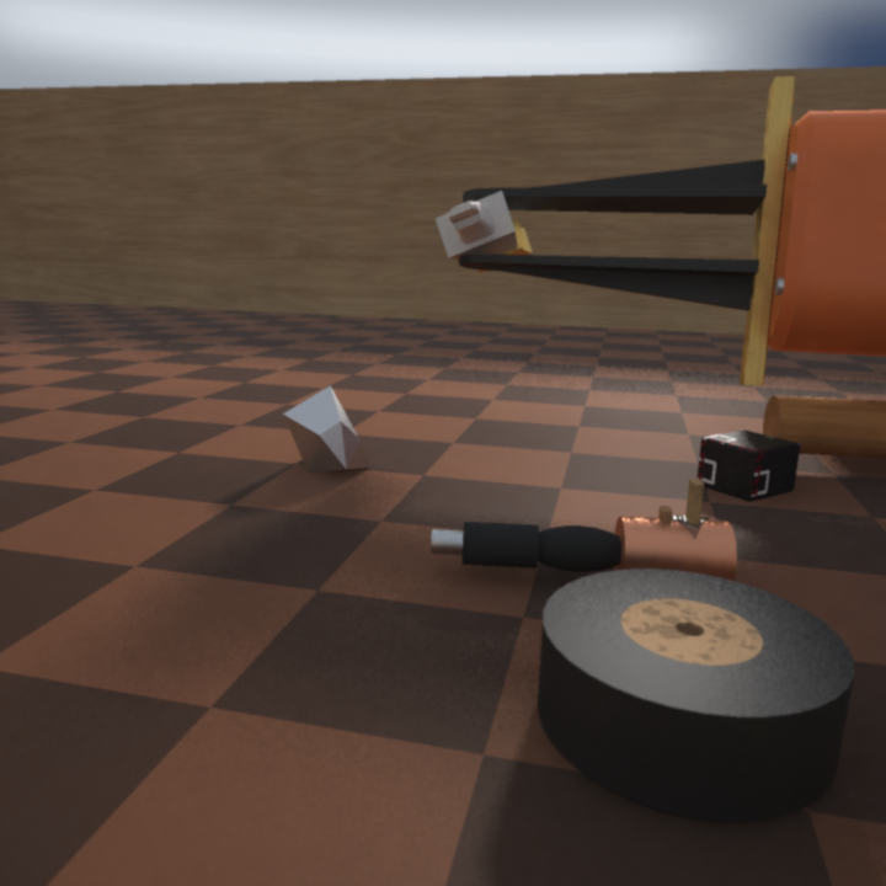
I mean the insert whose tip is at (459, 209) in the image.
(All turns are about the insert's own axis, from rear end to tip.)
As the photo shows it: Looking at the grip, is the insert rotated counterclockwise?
yes

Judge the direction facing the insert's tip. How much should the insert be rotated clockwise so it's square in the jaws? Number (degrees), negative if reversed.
23

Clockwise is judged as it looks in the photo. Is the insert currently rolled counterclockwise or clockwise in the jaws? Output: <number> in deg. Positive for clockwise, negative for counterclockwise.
-23
